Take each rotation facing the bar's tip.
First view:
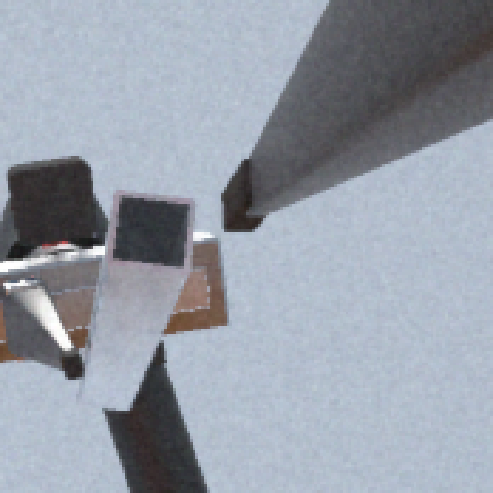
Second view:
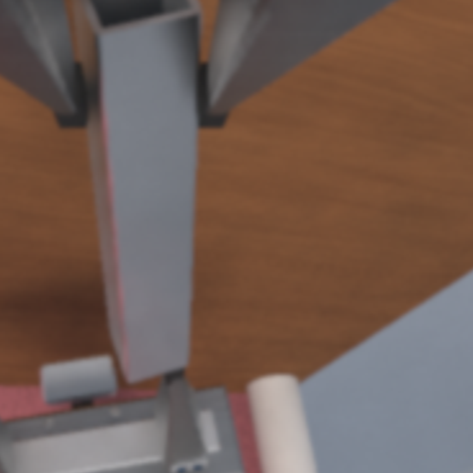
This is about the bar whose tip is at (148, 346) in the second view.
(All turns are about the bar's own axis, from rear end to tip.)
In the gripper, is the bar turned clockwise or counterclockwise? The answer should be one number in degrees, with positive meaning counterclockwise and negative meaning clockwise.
-17.5
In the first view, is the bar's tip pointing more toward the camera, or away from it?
Toward
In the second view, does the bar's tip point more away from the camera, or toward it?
Away
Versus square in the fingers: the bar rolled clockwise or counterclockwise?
Clockwise
